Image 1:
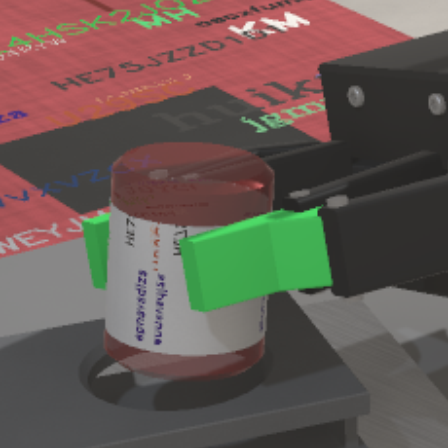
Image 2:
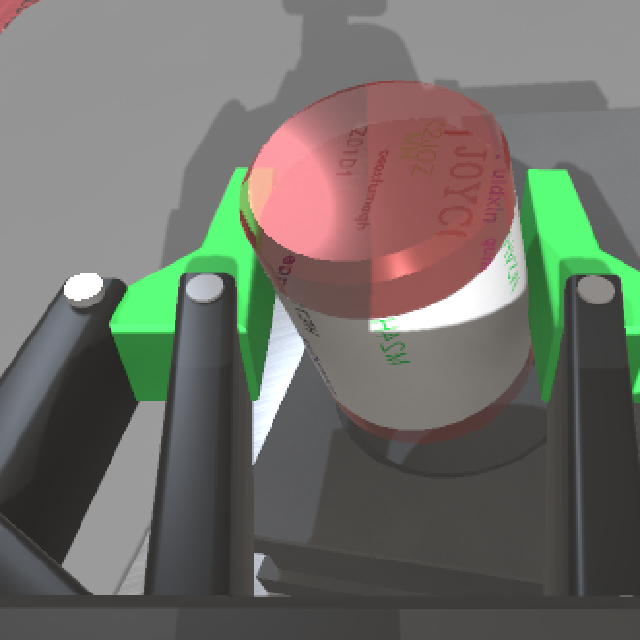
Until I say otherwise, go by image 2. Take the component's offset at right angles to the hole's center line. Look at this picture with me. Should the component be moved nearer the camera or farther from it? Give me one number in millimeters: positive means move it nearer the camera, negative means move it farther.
+1 mm

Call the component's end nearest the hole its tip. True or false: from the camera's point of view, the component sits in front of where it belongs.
False

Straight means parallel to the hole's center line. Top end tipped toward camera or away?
toward

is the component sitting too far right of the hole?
no

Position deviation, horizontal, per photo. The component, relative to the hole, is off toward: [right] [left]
Left
